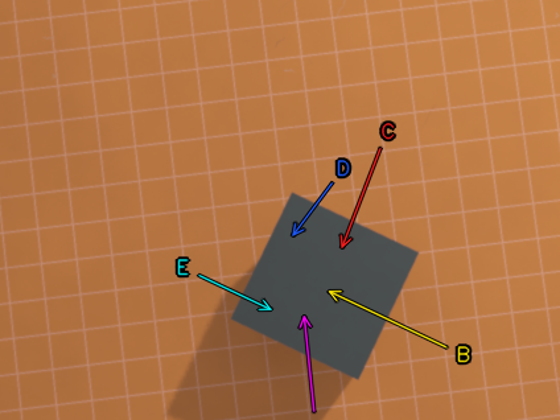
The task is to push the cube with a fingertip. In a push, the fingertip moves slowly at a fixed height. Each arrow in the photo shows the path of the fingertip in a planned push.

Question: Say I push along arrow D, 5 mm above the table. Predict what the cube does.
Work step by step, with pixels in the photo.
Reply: The push goes from (332, 182) to (293, 234).
In the photo, it goes mostly down.
The center of mass is at (327, 290).
The push's line passes left of the center of mass.
Pushing down, left of the center of mass, turns it counterclockwise.
Answer: It slides, and turns counterclockwise by about 25° (seen from above).
